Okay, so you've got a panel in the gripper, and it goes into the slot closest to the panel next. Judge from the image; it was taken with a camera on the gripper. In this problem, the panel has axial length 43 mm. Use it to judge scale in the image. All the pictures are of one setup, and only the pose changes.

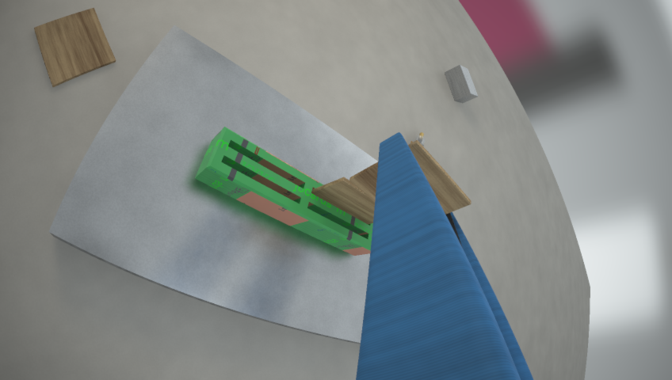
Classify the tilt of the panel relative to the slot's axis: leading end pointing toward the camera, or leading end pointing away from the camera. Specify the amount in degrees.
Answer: Toward, 3.8 deg

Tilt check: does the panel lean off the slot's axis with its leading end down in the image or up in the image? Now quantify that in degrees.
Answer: Down, 6.9 deg

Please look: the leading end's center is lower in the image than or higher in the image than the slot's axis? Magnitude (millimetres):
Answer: Higher, 3.4 mm

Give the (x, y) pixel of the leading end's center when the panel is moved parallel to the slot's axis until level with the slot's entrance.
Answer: (344, 214)

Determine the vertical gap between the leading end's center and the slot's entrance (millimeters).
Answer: 28.1 mm

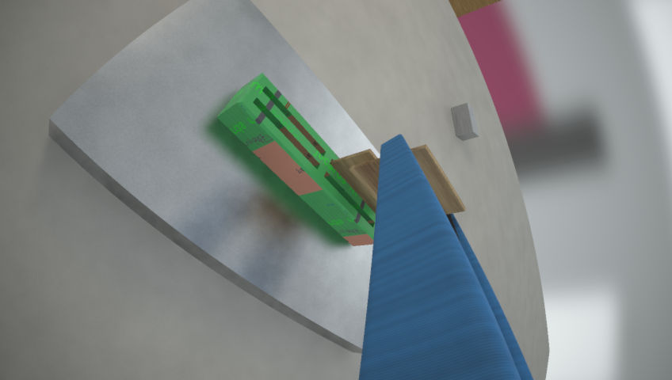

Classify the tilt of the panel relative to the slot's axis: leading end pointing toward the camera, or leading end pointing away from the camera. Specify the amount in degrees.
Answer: Away, 0.3 deg

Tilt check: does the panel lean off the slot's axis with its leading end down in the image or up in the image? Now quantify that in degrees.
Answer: Down, 0.3 deg

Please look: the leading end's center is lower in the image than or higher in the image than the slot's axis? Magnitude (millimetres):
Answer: 0.0 mm

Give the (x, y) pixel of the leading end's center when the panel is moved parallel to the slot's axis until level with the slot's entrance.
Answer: (351, 201)

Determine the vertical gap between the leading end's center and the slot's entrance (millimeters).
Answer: 15.7 mm

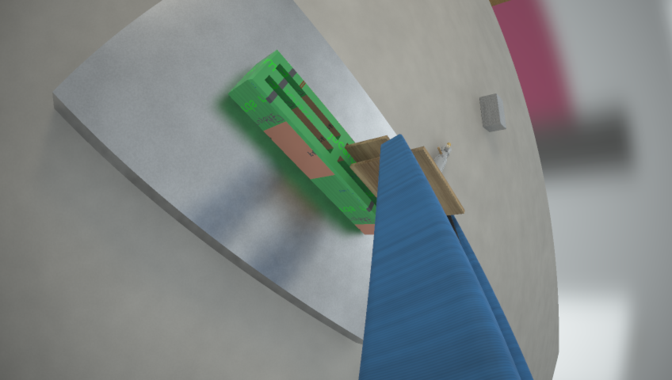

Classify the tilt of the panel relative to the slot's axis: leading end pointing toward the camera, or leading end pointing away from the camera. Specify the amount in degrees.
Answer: Toward, 0.5 deg

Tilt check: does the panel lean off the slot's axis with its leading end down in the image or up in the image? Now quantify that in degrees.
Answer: Down, 2.3 deg

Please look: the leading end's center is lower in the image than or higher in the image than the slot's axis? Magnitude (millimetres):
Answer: Lower, 3.5 mm

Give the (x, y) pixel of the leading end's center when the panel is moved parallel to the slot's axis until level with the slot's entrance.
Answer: (370, 194)

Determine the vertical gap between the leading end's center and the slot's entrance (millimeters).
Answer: 3.2 mm

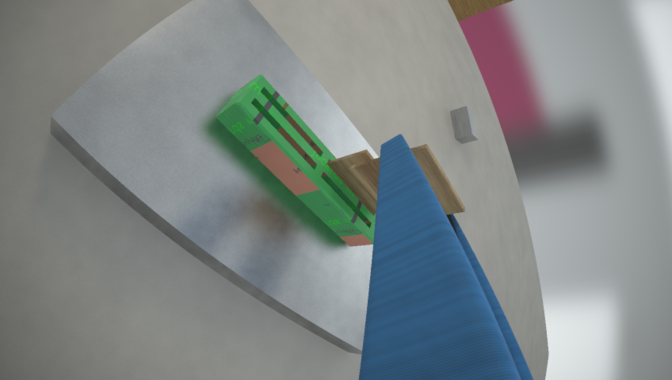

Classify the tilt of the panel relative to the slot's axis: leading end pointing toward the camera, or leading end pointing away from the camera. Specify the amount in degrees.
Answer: 0.0 deg

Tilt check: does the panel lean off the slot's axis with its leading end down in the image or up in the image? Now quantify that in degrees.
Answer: 0.0 deg

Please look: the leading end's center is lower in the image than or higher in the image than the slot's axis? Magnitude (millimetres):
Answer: 0.0 mm

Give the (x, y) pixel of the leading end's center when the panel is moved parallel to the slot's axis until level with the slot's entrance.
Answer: (348, 201)

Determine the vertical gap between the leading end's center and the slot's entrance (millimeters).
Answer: 18.1 mm

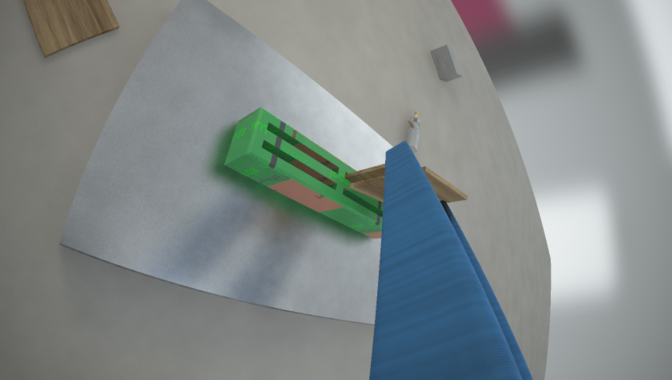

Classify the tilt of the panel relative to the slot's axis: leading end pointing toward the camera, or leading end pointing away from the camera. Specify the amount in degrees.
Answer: Away, 2.1 deg

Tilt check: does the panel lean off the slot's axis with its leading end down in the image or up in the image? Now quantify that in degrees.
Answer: Up, 1.0 deg

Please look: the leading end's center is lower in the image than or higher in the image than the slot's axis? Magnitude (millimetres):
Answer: Higher, 4.1 mm

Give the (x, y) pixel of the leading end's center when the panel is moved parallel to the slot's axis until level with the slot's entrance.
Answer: (362, 201)

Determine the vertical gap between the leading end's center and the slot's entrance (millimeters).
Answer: 10.2 mm

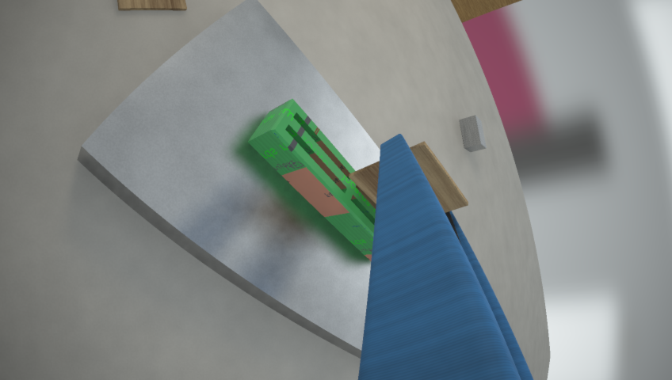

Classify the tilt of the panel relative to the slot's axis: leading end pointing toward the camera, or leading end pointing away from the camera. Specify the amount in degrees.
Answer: Toward, 2.2 deg

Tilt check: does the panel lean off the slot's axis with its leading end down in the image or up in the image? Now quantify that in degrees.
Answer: Down, 7.6 deg

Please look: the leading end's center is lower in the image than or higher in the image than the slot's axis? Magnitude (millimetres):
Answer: Higher, 10.9 mm

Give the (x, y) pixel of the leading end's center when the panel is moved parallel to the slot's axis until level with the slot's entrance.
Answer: (357, 205)

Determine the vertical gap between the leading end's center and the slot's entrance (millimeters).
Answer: 12.5 mm

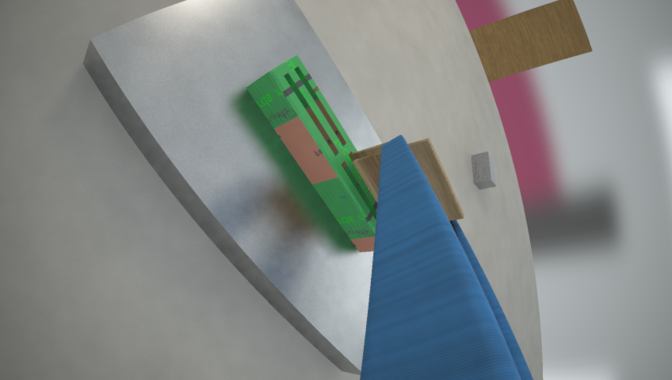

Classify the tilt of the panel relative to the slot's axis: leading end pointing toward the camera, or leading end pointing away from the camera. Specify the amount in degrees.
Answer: 0.0 deg

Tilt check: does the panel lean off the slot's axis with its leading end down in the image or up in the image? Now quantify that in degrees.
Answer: 0.0 deg

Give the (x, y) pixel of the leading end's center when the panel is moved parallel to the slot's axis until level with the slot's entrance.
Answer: (364, 198)

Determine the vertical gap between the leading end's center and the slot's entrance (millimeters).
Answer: 6.2 mm

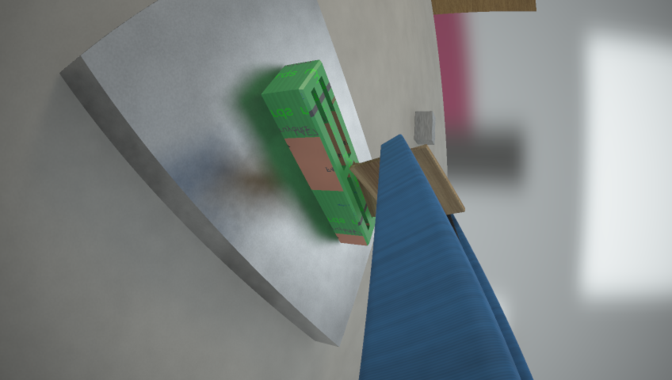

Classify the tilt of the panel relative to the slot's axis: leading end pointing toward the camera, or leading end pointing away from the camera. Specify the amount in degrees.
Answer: Away, 16.2 deg

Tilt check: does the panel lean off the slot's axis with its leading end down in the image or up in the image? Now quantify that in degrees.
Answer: Down, 11.8 deg

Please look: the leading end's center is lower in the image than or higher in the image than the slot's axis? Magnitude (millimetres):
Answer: Higher, 4.9 mm

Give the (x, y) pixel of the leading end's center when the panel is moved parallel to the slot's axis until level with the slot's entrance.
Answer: (353, 195)

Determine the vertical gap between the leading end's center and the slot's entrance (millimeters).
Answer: 11.7 mm
